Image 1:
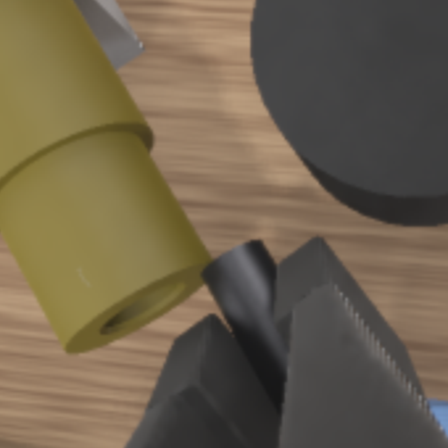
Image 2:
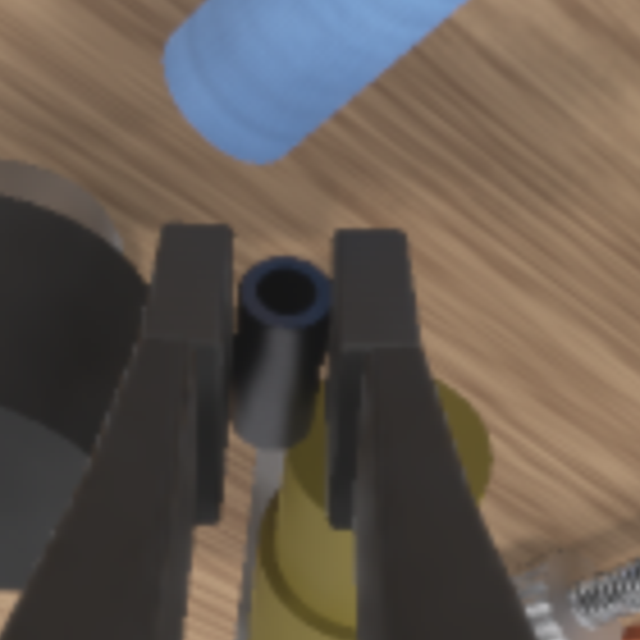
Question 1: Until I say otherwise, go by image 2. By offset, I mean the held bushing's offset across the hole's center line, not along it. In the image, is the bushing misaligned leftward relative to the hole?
Yes

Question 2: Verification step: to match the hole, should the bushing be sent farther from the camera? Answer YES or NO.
NO

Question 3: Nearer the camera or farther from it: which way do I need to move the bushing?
Nearer the camera.

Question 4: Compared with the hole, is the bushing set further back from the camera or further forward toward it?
Further back
